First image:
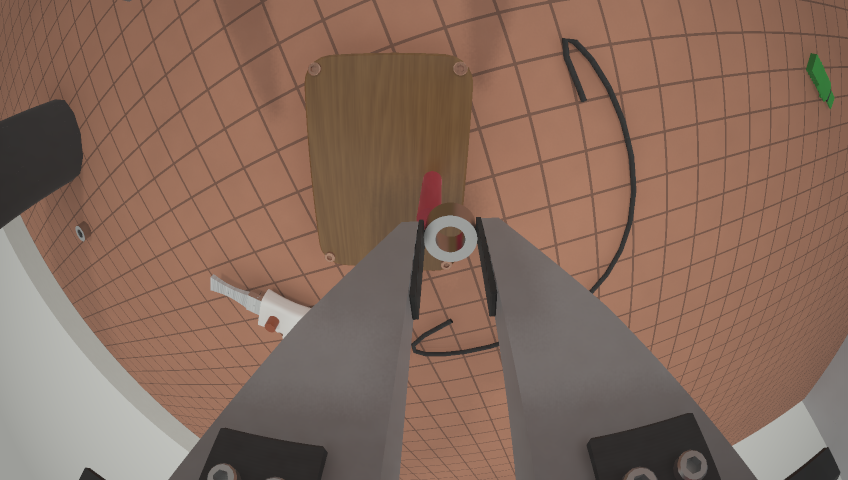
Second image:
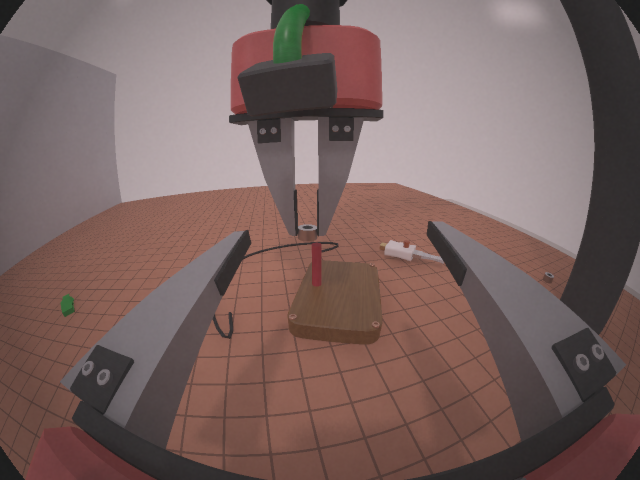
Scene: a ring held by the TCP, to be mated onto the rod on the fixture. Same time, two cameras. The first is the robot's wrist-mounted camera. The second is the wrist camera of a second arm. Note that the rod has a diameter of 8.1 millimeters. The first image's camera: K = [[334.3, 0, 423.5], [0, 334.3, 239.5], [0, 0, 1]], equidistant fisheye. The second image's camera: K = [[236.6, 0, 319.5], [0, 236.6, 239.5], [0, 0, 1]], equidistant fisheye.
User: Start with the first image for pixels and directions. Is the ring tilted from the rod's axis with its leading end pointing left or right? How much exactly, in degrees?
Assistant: 1.5° right
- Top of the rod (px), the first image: (428, 219)

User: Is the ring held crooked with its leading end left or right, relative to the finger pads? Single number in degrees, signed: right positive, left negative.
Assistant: +2.1
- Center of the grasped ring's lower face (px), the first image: (450, 224)
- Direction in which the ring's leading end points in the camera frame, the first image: [0.08, -0.51, 0.86]
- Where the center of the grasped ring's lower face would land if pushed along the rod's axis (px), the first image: (450, 216)
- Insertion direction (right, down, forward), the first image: [0.05, -0.50, 0.86]
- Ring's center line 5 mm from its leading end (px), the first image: (450, 232)
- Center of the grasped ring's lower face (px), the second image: (307, 238)

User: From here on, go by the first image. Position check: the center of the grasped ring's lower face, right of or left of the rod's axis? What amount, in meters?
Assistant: 0.0071 m right

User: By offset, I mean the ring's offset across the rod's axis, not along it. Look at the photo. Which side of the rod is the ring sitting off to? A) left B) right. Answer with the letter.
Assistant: B
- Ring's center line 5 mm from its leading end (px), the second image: (307, 232)
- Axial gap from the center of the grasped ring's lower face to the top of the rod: 0.0056 m

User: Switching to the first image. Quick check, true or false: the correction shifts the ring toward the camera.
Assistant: False

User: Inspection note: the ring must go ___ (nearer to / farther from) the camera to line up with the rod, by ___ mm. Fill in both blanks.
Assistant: Farther from, 1.2 mm
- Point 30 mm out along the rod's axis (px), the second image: (316, 208)
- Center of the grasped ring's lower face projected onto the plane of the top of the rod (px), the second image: (307, 244)
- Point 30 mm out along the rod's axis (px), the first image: (423, 273)
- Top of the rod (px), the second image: (316, 244)
